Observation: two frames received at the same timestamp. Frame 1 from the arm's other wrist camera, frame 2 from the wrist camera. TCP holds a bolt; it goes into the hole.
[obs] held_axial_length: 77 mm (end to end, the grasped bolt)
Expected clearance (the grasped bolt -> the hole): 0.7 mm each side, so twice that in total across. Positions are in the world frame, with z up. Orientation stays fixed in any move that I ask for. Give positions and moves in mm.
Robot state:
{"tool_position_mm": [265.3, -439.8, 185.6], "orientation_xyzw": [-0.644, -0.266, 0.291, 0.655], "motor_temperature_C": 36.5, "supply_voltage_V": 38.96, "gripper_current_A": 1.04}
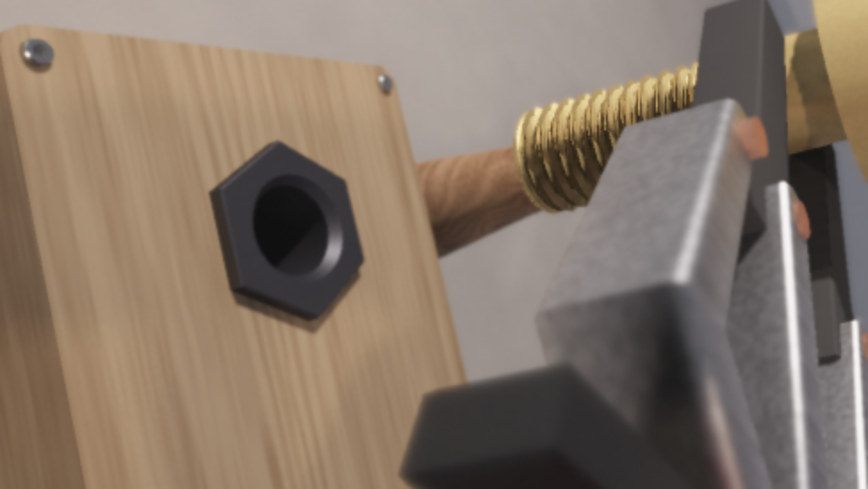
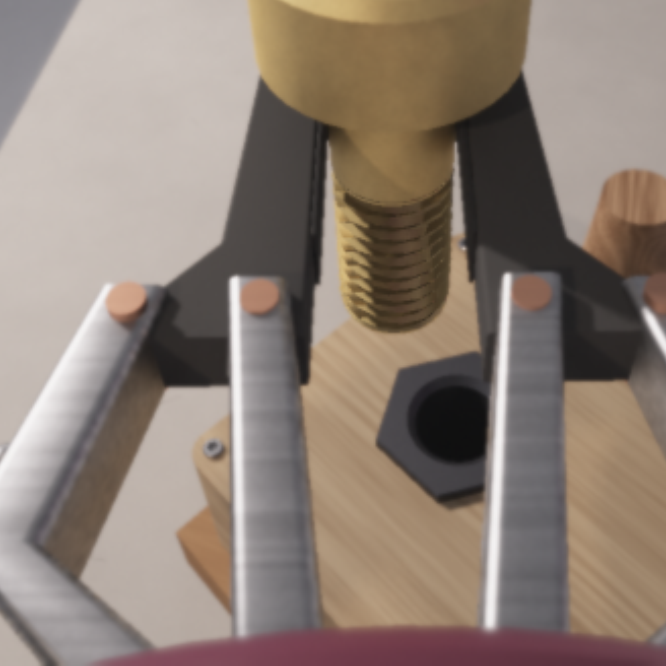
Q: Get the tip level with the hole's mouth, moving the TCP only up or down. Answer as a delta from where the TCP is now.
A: [0.0, 0.0, -75.5]

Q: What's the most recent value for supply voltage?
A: 38.96 V

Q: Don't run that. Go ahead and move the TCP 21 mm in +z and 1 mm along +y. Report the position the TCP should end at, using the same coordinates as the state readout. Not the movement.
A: [265.3, -438.8, 206.6]
